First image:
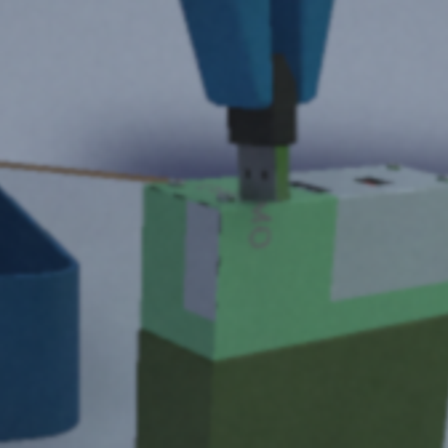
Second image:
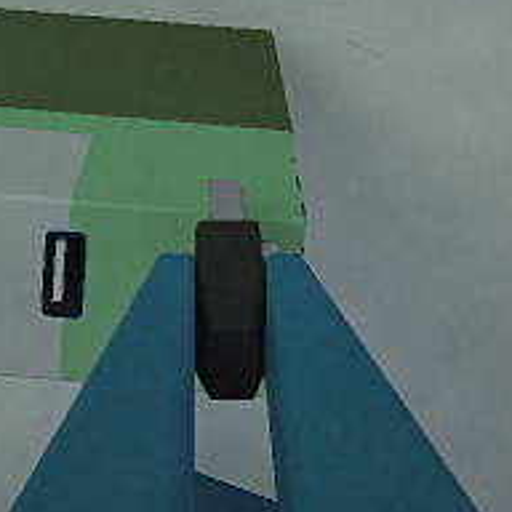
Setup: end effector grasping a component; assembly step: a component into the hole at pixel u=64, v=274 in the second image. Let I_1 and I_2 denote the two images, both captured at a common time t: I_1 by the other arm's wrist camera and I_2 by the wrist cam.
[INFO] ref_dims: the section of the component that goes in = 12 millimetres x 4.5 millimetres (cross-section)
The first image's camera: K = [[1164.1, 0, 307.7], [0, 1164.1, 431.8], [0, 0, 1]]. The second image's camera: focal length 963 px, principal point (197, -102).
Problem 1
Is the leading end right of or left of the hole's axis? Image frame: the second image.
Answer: Right

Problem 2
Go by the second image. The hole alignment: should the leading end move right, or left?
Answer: Left

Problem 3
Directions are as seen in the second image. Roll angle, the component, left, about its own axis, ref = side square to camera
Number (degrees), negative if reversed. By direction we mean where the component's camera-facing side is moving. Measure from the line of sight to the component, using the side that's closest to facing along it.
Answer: -3
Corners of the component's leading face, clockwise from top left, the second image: (209, 178), (240, 178), (239, 251), (209, 251)
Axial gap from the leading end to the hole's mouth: 0.8 mm
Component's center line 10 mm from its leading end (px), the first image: (262, 153)
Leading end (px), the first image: (264, 200)

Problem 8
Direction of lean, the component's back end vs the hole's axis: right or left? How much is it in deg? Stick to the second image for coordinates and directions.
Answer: 2 degrees right

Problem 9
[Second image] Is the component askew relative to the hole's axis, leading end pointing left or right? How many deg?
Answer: 2 degrees left
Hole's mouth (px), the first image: (306, 187)

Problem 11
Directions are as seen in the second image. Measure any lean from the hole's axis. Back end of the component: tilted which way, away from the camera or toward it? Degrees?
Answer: Away from the camera, 6°

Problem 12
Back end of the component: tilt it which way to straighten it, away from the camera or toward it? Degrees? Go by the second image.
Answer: Toward the camera, 6°

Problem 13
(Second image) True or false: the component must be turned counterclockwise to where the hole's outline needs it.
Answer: False

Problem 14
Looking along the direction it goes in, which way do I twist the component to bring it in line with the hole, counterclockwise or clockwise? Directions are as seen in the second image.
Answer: Twist it 4° clockwise.
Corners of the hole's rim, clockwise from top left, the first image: (282, 183), (296, 182), (330, 191), (315, 192)
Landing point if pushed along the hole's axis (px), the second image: (224, 212)
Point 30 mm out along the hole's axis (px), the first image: (315, 56)
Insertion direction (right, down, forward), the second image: [0.02, -0.14, 0.99]
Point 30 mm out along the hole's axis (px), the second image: (24, 408)

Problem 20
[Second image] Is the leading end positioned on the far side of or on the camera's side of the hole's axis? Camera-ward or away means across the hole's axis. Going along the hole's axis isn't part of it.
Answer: Camera's side

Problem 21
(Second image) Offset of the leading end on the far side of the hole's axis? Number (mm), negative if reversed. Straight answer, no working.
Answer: -13.4
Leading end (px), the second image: (224, 215)
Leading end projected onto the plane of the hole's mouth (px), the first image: (264, 203)
